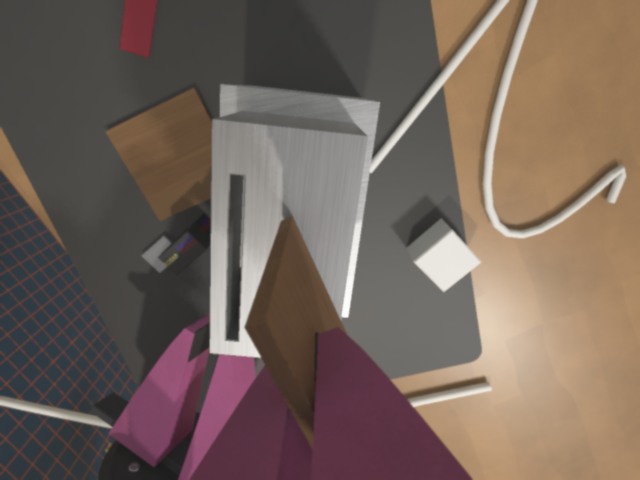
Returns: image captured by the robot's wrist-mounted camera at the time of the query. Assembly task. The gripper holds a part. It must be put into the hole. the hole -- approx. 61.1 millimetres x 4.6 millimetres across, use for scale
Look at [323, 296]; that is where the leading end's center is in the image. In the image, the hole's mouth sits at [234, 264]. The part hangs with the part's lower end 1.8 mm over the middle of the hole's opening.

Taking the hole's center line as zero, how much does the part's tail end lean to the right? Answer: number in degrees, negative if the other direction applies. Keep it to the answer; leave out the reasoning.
-0.9
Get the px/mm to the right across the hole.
3.0
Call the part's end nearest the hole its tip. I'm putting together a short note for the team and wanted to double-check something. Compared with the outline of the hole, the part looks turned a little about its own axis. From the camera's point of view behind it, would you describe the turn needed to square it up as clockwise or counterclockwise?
Clockwise
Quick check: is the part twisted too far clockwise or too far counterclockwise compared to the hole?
counterclockwise
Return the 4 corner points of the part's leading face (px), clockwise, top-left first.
[281, 220], [292, 215], [360, 362], [349, 365]
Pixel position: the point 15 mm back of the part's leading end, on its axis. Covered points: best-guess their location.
[322, 319]
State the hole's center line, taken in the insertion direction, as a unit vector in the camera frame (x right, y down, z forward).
[0.00, -0.35, 0.94]
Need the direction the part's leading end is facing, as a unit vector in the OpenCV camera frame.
[0.02, -0.35, 0.93]
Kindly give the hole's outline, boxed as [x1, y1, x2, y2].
[225, 174, 244, 341]
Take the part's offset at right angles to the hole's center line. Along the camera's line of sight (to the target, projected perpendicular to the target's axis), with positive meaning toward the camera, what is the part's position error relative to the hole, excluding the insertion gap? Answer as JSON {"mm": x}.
{"mm": -4.1}
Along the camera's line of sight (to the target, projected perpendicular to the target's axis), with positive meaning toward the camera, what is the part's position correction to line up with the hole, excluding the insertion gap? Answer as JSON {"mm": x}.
{"mm": 4.1}
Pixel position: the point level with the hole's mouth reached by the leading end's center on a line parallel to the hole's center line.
[323, 293]
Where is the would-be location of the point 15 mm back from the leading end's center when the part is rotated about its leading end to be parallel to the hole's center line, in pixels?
[323, 319]
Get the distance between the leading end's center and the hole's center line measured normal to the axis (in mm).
32.0
